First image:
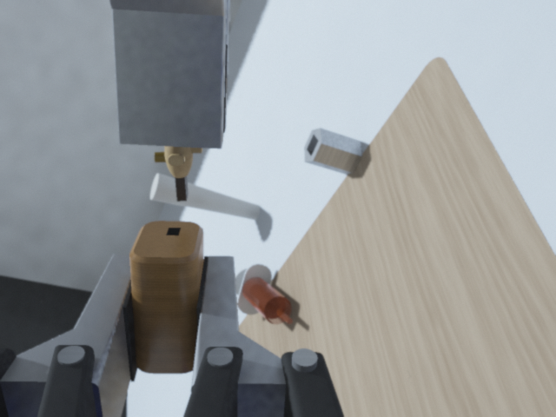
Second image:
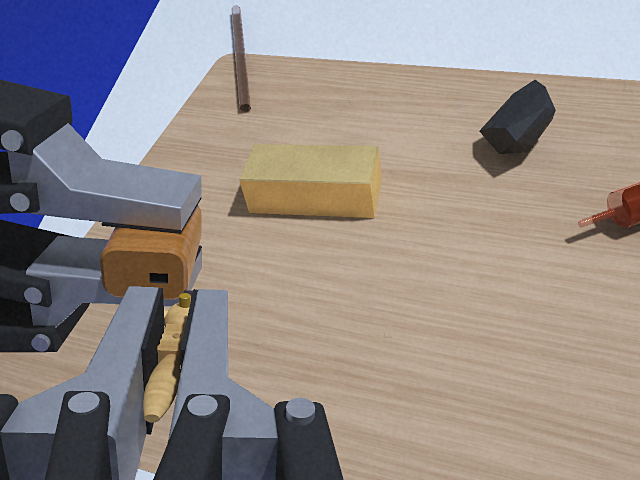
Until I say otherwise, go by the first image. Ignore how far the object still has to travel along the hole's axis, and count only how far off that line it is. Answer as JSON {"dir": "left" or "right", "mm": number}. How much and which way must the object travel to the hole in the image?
{"dir": "left", "mm": 2}
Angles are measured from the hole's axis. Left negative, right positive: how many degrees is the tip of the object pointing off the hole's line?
3°
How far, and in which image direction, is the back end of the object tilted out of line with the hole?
3° to the left
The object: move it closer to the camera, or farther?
Closer
